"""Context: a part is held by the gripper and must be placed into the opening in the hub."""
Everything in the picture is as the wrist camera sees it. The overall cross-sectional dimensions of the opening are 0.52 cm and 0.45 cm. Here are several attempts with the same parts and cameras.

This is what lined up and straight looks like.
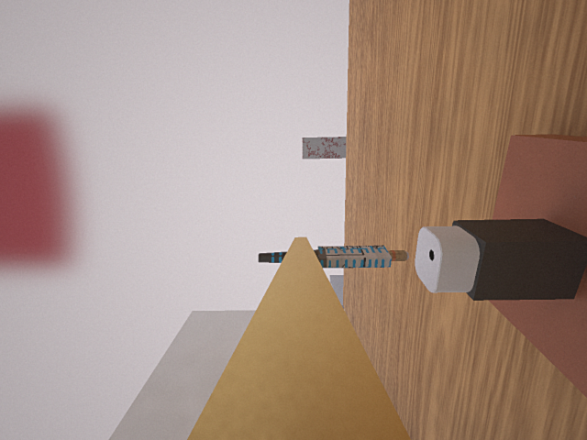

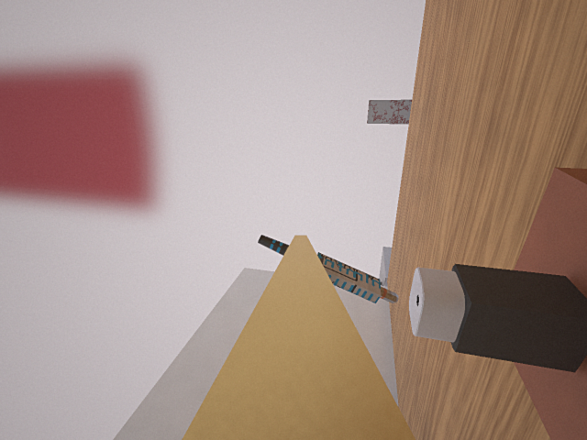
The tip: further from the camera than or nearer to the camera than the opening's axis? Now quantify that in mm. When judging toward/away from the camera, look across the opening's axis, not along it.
1.0 mm nearer
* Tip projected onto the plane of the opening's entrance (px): x=418, y=302

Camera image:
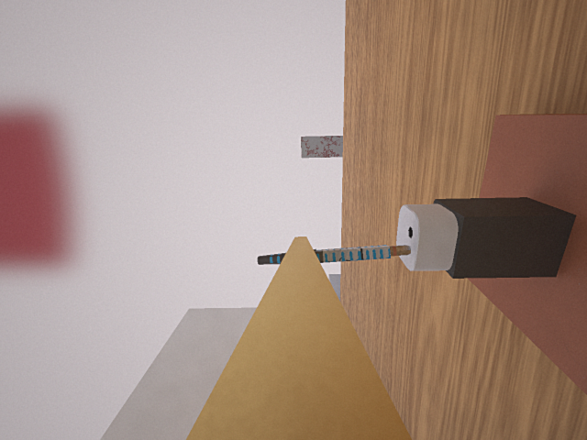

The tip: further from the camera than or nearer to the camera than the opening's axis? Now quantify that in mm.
2.5 mm nearer
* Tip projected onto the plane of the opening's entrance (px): x=413, y=249

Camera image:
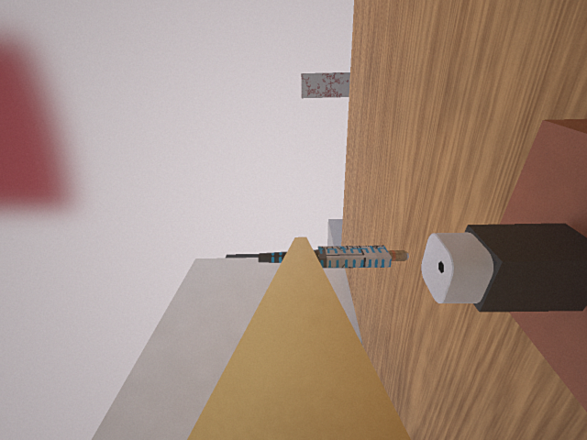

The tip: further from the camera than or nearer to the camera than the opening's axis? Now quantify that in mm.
5.8 mm further
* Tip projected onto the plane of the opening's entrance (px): x=433, y=255

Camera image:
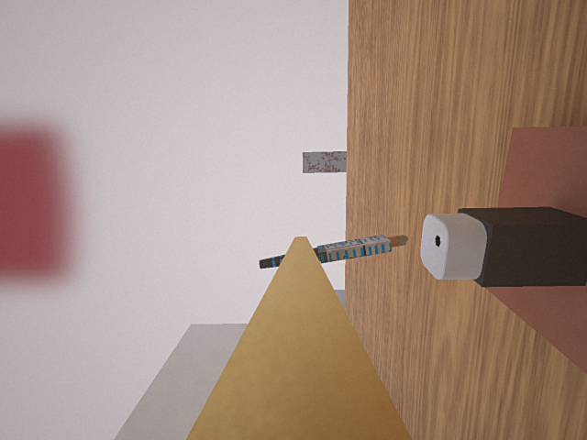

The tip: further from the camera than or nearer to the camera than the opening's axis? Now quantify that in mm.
1.3 mm further
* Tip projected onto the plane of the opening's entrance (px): x=436, y=238

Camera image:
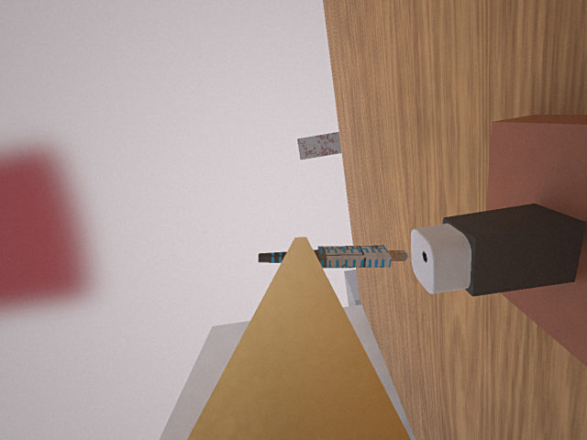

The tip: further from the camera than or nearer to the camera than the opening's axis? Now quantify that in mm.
0.5 mm nearer
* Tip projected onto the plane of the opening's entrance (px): x=424, y=253

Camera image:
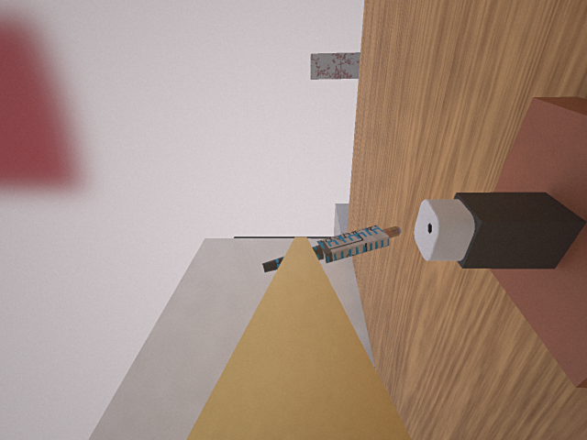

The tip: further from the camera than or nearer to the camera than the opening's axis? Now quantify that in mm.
1.0 mm nearer
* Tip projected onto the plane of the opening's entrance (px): x=430, y=230

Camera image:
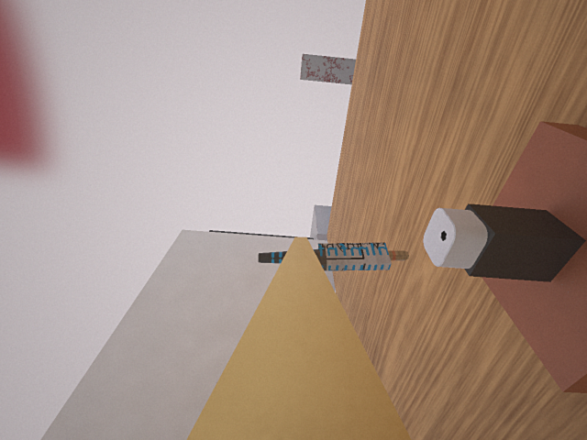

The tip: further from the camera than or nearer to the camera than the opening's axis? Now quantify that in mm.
12.5 mm nearer
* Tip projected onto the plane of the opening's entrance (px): x=459, y=259
